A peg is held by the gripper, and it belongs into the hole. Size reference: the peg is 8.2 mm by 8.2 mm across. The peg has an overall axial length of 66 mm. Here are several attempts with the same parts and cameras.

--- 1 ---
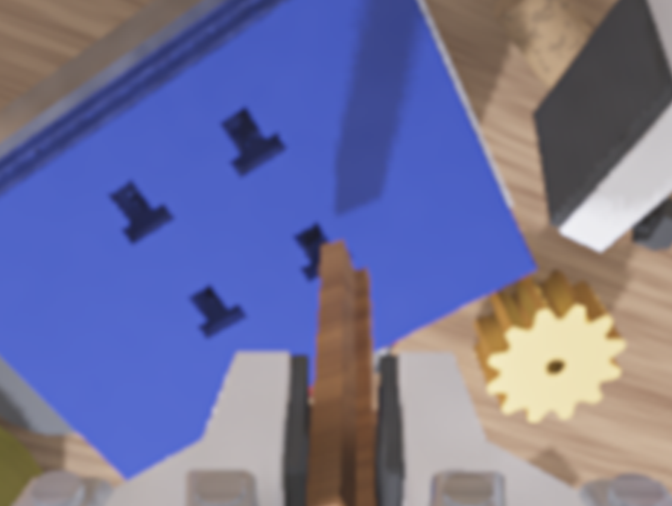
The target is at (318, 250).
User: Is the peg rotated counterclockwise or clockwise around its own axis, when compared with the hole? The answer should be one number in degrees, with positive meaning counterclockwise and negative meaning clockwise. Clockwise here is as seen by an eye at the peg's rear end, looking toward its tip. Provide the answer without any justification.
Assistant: -10

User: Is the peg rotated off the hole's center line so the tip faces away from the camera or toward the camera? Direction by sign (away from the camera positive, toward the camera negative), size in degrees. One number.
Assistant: 2
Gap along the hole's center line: 9.4 mm

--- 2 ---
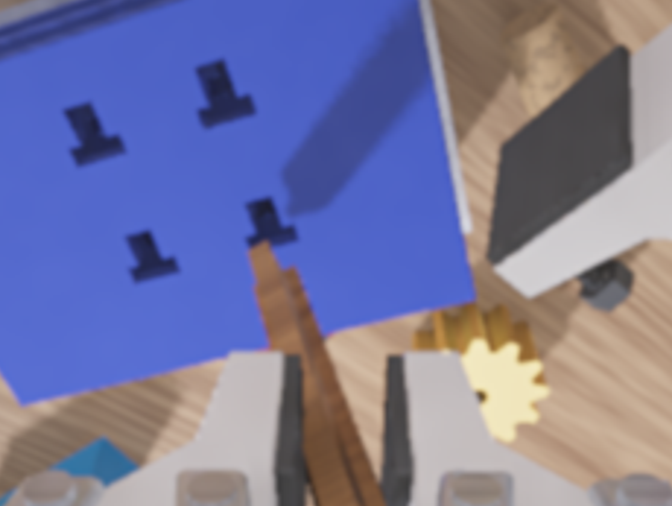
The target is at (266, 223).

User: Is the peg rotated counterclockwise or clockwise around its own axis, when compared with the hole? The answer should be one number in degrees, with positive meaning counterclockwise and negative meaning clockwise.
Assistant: 8

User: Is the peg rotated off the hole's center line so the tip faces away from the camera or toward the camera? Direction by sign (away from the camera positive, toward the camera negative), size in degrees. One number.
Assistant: 5
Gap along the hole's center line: 9.7 mm

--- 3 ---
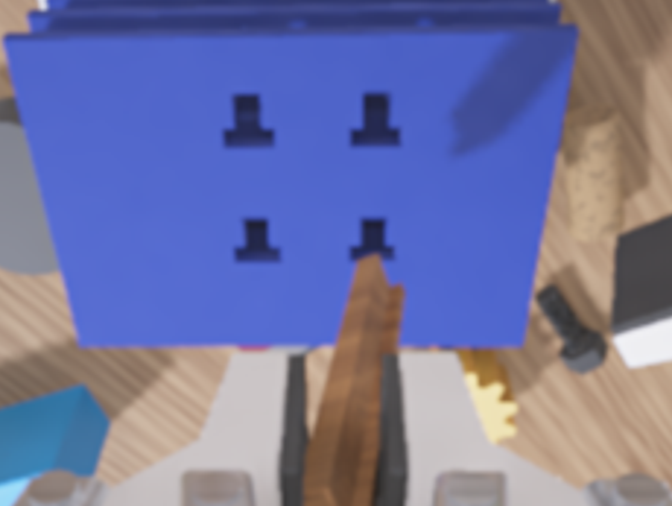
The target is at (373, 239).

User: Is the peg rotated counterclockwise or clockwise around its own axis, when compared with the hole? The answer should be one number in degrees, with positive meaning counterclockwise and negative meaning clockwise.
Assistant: 22

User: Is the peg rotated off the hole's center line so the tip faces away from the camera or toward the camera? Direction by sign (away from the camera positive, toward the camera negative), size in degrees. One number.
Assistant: 7
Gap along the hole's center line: 23.1 mm

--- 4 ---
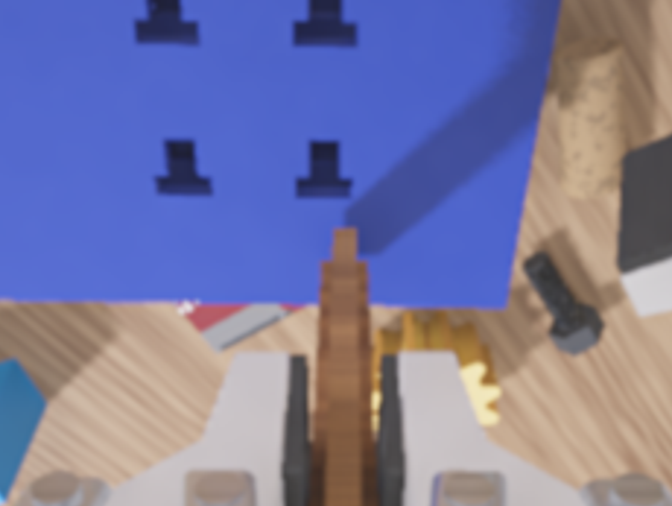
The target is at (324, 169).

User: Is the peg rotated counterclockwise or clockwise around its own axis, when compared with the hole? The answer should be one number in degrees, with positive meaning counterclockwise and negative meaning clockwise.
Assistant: 1

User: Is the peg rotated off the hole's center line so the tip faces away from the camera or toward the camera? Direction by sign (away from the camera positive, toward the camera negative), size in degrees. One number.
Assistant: 0
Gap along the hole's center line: 2.2 mm

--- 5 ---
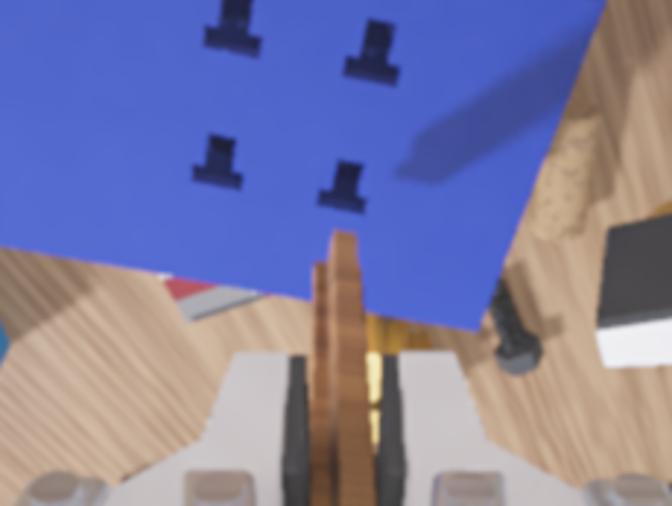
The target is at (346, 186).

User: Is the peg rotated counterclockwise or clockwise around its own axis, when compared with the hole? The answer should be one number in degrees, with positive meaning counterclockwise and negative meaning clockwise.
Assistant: 0

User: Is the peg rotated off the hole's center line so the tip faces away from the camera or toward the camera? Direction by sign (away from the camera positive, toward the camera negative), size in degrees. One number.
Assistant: 2
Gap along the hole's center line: 16.2 mm

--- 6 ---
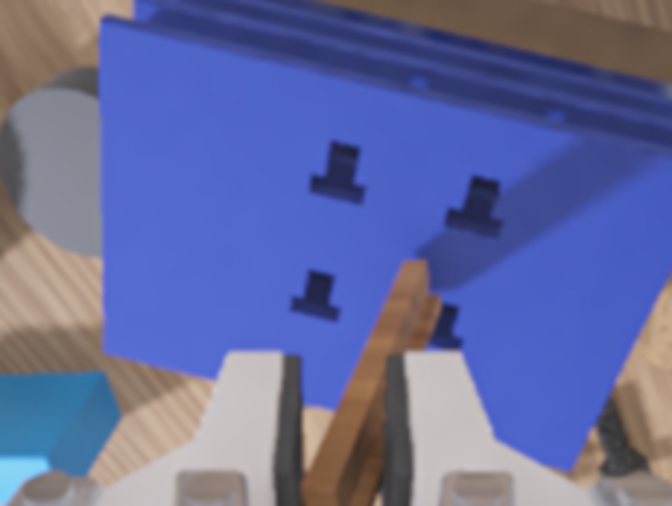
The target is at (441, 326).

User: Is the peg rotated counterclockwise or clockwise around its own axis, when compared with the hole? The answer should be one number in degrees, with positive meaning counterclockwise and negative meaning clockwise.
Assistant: 17

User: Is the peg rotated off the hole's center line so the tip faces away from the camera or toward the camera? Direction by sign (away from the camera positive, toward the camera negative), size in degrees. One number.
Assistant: 4
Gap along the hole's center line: 1.9 mm

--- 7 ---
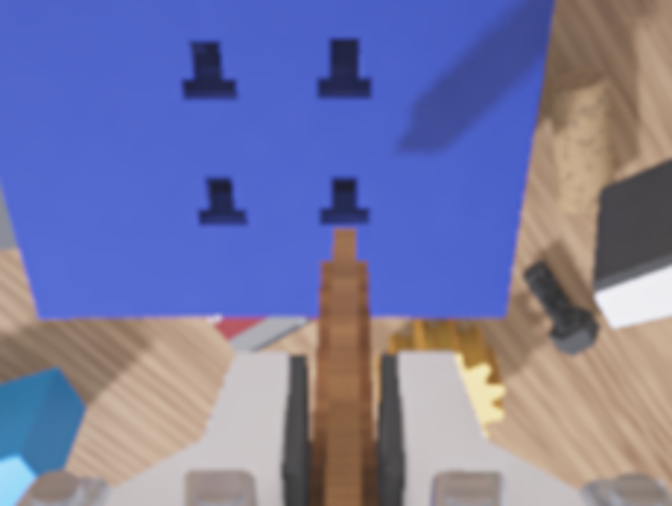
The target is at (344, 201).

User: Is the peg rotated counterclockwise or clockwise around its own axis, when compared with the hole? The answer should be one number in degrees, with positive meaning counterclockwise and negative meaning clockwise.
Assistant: 0

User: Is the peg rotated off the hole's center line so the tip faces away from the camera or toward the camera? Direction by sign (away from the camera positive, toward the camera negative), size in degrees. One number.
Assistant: 0
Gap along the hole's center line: 18.5 mm

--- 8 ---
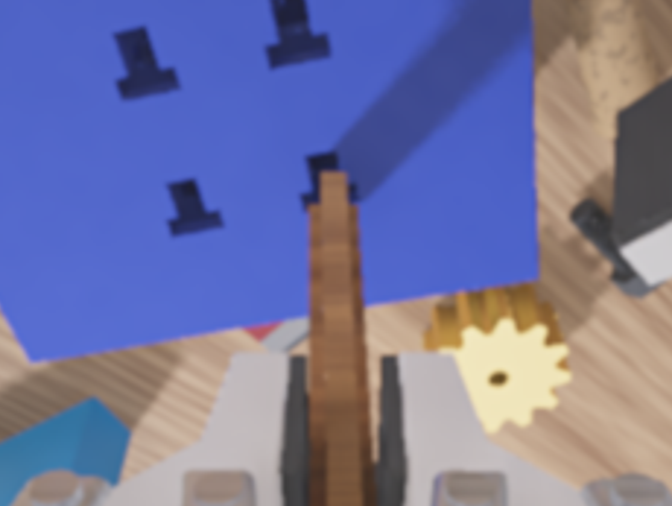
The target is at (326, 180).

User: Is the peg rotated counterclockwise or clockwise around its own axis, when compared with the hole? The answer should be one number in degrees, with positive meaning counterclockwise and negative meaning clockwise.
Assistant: -11

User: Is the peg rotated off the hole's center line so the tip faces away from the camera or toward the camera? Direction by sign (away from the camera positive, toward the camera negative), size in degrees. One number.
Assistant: -10
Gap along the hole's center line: 2.1 mm
